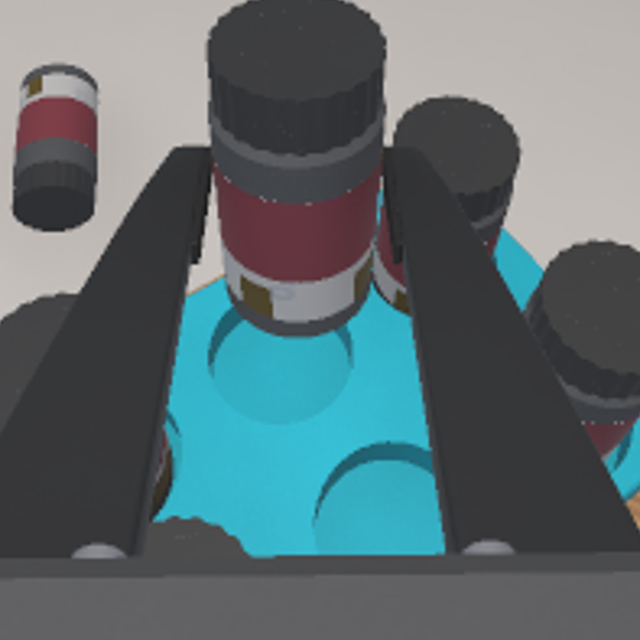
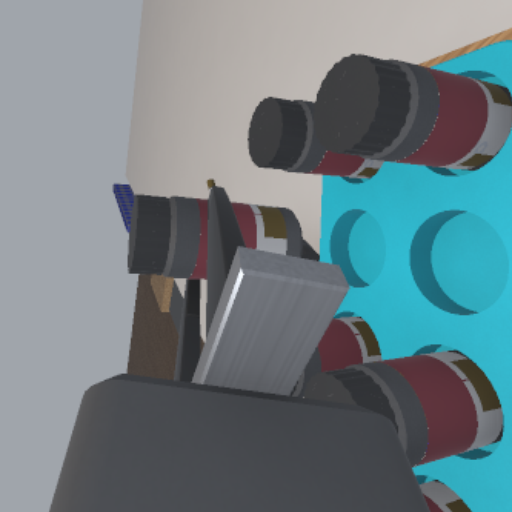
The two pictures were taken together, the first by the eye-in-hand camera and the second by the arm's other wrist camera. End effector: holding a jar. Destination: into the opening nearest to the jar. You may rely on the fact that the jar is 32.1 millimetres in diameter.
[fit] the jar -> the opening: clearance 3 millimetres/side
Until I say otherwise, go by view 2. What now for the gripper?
Tilt the jar's tail end 4° toward the bottom of the picture and 5° nearer to the camera, pivoting on its leading end. Shift the jar 6 mm further from the camera. Then guide it straight in.
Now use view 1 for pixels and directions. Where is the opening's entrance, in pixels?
[281, 351]
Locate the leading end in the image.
[298, 280]
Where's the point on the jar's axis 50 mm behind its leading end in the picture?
[297, 110]
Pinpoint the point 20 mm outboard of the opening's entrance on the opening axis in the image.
[279, 314]
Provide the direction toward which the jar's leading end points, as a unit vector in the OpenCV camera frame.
[-0.01, 0.75, 0.66]
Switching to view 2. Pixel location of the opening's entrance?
[355, 248]
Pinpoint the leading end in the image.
[286, 245]
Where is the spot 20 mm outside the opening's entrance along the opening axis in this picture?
[321, 248]
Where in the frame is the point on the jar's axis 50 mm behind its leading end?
[172, 236]
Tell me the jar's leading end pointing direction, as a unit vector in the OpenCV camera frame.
[0.95, 0.09, 0.28]
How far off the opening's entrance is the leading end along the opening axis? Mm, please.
43 mm
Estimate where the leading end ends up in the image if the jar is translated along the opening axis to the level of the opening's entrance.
[364, 245]
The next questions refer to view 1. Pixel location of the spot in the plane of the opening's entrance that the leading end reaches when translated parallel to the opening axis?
[298, 365]
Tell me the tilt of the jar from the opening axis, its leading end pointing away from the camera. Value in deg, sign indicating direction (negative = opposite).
-7
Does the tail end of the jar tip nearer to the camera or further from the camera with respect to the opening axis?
Further
